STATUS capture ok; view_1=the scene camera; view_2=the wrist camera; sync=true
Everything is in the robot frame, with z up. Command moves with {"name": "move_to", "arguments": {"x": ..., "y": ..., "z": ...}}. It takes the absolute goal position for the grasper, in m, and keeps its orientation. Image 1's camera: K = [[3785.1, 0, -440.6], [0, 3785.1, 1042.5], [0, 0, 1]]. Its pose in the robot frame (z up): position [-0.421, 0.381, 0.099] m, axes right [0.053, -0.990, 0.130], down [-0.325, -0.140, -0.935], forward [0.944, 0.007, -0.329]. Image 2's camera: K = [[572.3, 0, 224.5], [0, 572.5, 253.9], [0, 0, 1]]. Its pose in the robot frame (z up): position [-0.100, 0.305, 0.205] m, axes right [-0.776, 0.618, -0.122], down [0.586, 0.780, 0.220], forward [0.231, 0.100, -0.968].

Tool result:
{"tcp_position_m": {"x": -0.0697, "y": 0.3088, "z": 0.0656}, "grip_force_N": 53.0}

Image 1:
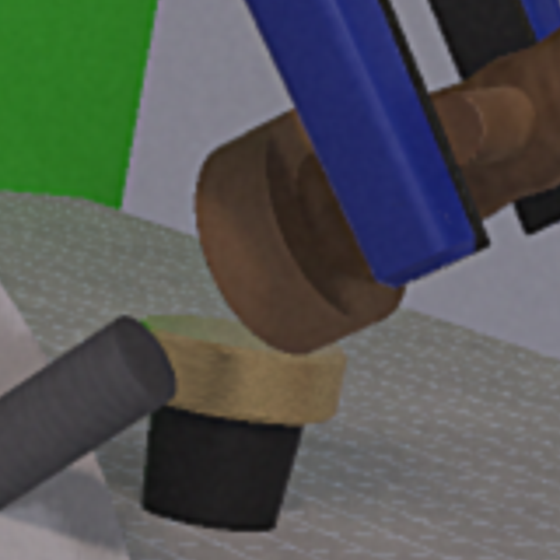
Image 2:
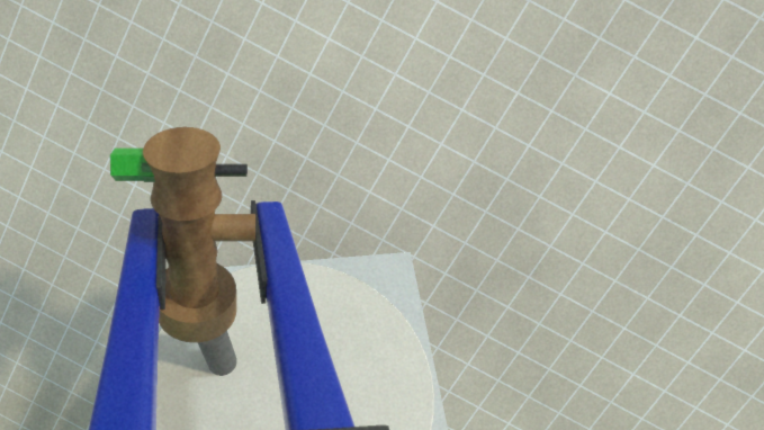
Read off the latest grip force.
53.0 N
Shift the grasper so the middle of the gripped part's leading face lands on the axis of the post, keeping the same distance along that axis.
{"name": "move_to", "arguments": {"x": -0.0710, "y": 0.3077, "z": 0.0638}}
